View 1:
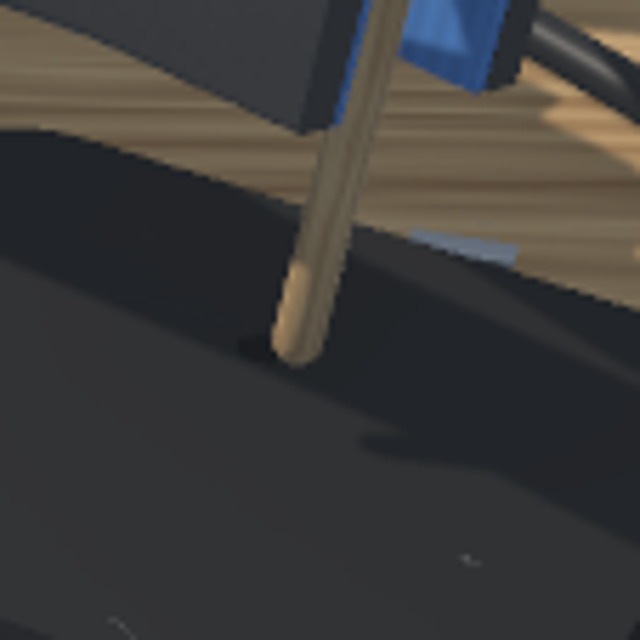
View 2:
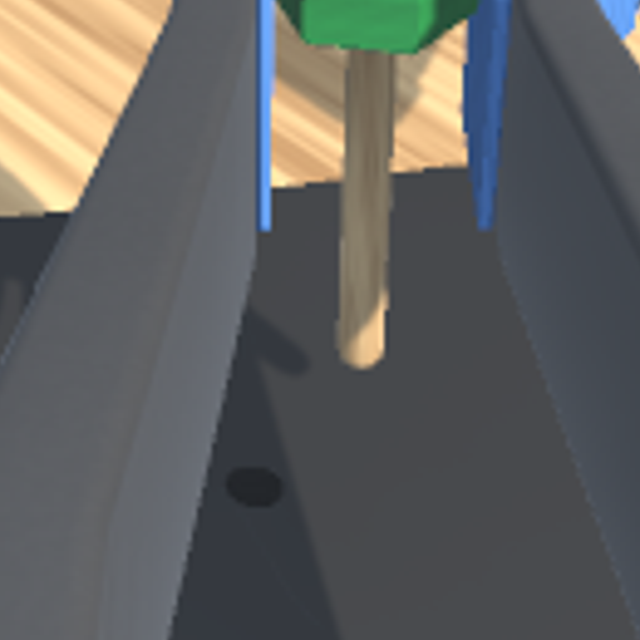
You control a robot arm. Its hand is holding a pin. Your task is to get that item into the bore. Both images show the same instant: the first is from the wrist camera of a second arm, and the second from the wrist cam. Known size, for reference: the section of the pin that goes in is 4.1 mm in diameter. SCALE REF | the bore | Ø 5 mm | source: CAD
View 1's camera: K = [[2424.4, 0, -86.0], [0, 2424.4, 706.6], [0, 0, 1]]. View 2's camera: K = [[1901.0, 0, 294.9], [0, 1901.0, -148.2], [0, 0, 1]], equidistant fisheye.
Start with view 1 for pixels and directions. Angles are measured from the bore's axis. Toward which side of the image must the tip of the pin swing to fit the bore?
Right

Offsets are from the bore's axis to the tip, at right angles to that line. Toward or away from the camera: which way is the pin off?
Toward the camera

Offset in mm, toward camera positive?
13.0 mm

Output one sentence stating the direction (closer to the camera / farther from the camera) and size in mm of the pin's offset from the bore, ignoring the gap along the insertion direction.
The pin is 13.0 mm closer to the camera.

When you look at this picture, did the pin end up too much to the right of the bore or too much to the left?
right

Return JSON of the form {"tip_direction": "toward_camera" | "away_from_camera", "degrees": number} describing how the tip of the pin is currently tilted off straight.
{"tip_direction": "toward_camera", "degrees": 5}
